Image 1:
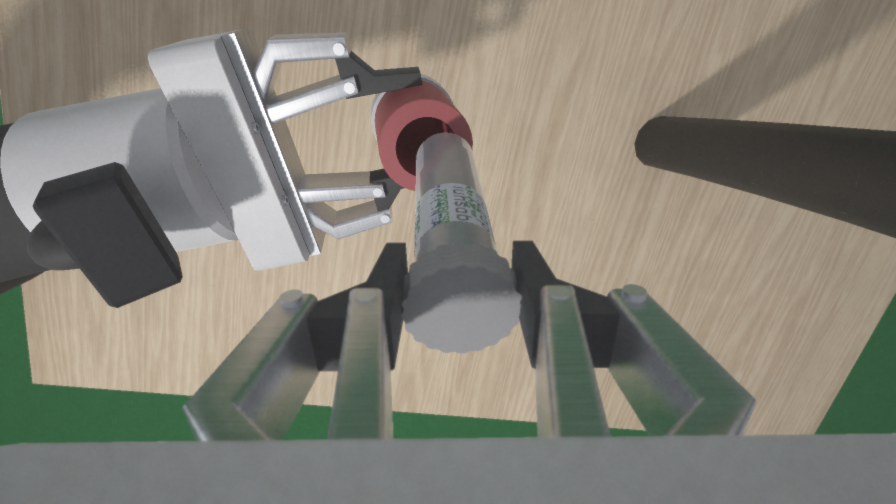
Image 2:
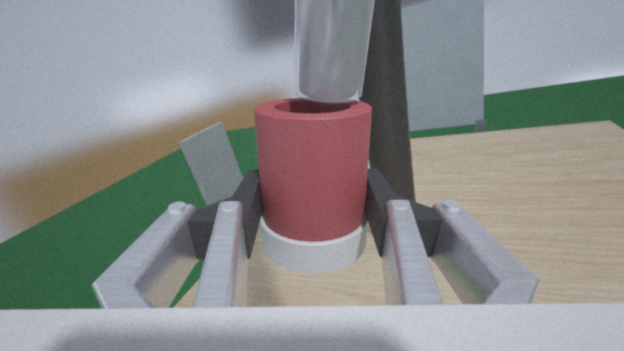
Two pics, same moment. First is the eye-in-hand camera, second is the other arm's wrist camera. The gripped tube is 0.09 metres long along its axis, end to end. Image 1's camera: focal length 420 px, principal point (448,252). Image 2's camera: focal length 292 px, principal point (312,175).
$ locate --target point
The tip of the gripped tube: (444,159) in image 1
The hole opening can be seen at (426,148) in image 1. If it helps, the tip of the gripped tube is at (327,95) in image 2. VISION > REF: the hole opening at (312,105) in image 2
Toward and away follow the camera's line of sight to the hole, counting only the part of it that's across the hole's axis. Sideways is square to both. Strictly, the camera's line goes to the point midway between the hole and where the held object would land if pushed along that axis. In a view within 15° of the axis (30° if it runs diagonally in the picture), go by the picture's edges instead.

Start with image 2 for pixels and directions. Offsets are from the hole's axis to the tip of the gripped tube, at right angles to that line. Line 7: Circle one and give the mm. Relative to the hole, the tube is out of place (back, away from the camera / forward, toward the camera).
Back, away from the camera, 7 mm

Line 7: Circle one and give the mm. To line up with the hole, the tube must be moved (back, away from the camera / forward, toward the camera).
Forward, toward the camera, 7 mm

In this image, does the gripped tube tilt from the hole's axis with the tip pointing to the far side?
yes

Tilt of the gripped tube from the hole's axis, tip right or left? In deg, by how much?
left, 4 degrees

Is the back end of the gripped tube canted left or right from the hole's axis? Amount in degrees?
right, 4 degrees

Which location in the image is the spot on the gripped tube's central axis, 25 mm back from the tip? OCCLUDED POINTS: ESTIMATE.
(333,14)

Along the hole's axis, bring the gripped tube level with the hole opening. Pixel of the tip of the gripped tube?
(327,102)

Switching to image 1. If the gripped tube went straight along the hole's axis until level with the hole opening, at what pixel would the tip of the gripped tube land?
(443,157)

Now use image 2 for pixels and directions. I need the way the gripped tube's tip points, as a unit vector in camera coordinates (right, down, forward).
[-0.05, 0.85, 0.52]

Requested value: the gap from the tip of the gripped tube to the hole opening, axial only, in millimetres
3 mm

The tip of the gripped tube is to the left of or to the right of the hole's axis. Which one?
right

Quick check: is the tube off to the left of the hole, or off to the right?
It's off to the right.

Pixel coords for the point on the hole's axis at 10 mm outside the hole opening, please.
(312,74)

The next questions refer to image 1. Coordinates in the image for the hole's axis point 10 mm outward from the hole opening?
(430,156)

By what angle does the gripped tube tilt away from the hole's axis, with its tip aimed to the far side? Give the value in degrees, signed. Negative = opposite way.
-1
